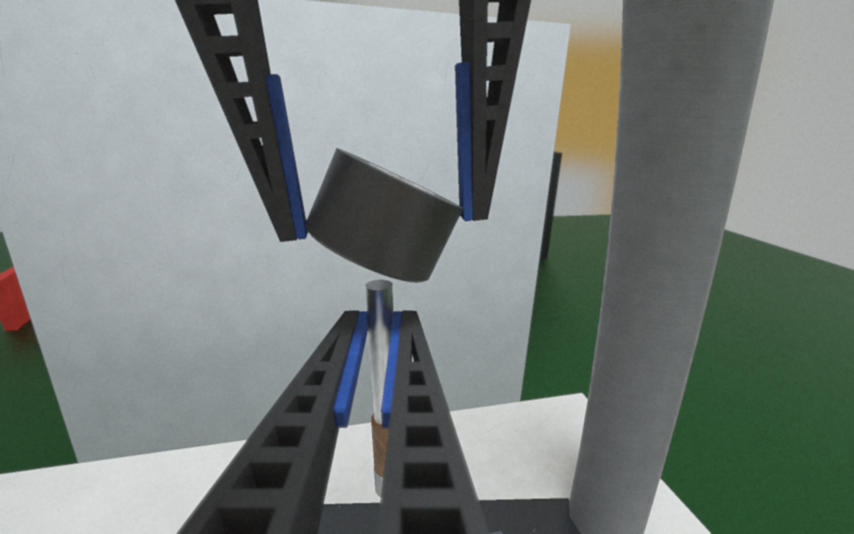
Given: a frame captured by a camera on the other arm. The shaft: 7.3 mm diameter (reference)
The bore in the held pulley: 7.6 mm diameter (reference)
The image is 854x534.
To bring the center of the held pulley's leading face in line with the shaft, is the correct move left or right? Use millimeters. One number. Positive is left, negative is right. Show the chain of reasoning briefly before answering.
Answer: Leading end at (368, 252), shaft at (379, 284)
Gap along the axis ≈ 8.9 mm
Pushed straight on, it lands at (370, 283)
Its miss has a component of 8.7 px left
Scale that way ≈ 3.74 px/mm
Offset = 8.7 / 3.74 = 2.3 mm
Answer: -2.3

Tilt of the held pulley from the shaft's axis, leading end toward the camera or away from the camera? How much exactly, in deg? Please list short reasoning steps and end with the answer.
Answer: If it were straight, the held pulley would be seen about 72° from end-on
It's seen about 78° from end-on
Its back end leans 78 - 72 = 6° away from the camera, so its leading end points toward the camera
Answer: 6° toward

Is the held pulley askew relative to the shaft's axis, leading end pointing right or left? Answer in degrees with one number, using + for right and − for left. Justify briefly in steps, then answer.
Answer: Leading end at (368, 252)
20 mm back along its center line: (399, 182)
If it were straight, that would be at (363, 175)
The difference has a component of 36.2 px right
At about 4.01 px/mm, that's 36.2 / 4.01 = 9.0 mm
Its back end leans asin(9.0 / 20) = 27° that way, so its leading end points left
Answer: -27

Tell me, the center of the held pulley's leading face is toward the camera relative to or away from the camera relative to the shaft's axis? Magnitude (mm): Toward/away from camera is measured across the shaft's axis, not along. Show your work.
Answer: Leading end at (368, 252), shaft at (379, 284)
Gap along the axis ≈ 8.9 mm
Pushed straight on, it lands at (370, 283)
Its miss has a component of 1.7 px away from the camera
Scale that way ≈ 1.43 px/mm
Offset = 1.7 / 1.43 = 1.2 mm
Answer: 1.2 mm away

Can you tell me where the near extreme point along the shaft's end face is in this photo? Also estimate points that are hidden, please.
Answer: (379, 290)

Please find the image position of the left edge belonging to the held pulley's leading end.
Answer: (304, 225)

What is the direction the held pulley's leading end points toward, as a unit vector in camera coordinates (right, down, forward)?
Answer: [-0.43, 0.88, 0.19]
